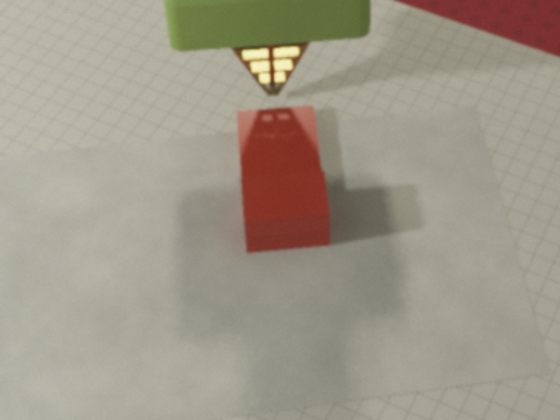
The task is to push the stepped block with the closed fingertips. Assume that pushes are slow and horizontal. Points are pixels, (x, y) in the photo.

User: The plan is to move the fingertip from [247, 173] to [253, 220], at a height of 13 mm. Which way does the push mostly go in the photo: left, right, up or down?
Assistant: down

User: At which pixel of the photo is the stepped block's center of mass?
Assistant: [283, 190]

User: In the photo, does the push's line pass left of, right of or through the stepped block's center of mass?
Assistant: Left of it

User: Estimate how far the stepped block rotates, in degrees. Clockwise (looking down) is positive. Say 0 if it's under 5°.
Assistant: -13
